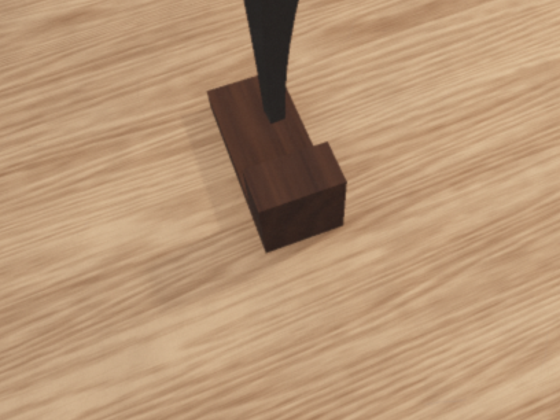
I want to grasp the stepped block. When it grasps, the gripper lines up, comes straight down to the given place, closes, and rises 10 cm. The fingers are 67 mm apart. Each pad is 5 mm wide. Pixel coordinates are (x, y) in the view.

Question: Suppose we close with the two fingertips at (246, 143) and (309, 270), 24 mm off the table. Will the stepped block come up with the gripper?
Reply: Yes.
